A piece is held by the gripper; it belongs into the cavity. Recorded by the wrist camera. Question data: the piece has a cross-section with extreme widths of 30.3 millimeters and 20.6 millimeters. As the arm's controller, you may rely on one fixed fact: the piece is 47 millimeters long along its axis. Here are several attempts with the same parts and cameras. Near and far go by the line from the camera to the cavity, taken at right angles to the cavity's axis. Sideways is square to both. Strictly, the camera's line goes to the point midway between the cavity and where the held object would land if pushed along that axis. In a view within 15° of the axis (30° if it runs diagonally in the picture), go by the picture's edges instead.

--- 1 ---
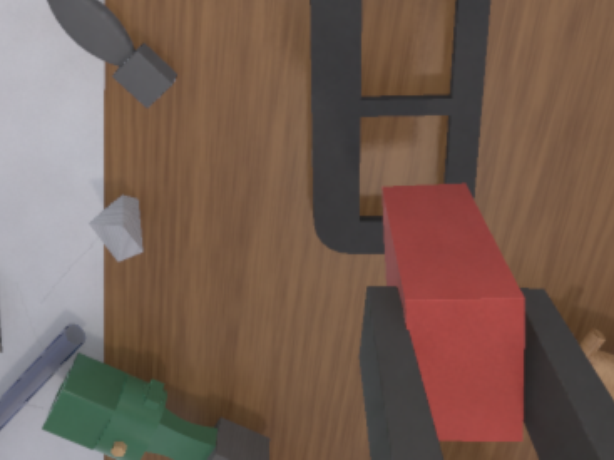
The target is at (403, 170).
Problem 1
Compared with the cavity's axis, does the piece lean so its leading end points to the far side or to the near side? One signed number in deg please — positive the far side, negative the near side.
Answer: 6
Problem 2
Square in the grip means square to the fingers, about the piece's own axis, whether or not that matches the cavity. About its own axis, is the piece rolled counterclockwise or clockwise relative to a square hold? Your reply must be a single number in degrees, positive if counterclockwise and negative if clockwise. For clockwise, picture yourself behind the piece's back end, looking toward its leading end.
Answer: 6
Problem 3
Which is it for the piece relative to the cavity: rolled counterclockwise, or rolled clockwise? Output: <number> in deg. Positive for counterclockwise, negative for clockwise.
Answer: 3

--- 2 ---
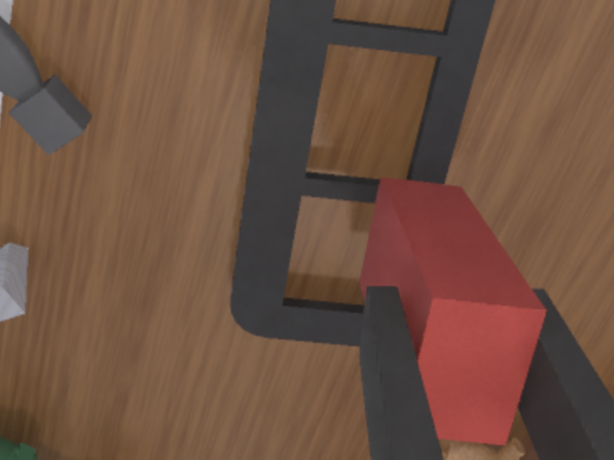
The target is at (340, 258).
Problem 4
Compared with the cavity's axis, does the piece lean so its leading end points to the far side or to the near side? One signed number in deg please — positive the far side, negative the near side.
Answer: 6
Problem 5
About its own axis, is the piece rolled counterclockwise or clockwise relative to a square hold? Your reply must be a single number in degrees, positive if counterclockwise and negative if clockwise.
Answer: -7
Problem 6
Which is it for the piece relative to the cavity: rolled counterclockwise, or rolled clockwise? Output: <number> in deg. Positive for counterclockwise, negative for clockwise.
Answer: -1

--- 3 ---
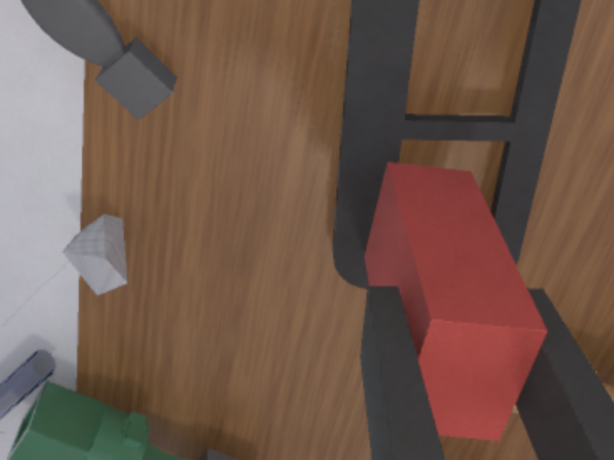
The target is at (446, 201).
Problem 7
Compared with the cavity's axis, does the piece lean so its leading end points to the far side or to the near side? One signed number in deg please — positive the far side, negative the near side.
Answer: -1
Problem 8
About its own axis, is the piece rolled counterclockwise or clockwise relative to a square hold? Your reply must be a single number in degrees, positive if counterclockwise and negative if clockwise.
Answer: -6
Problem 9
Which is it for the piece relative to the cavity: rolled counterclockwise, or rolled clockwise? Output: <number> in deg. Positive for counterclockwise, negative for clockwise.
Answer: -6

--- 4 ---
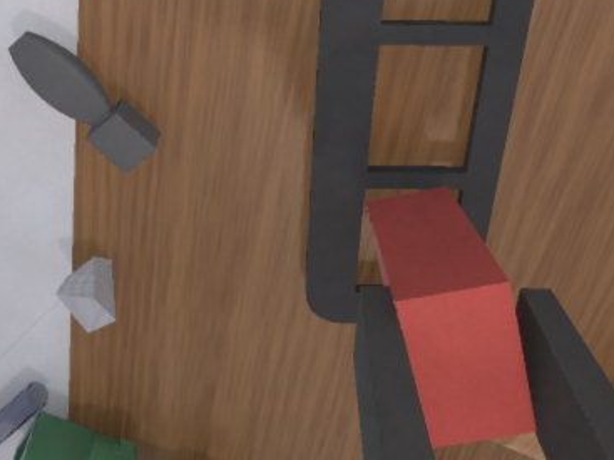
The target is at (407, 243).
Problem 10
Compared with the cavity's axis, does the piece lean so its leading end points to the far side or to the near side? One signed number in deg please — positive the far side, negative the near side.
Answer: 15
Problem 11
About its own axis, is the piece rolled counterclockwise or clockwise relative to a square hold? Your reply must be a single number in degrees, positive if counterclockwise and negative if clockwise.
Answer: 14
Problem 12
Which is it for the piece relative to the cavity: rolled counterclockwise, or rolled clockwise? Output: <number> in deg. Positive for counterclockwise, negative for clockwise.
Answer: 14
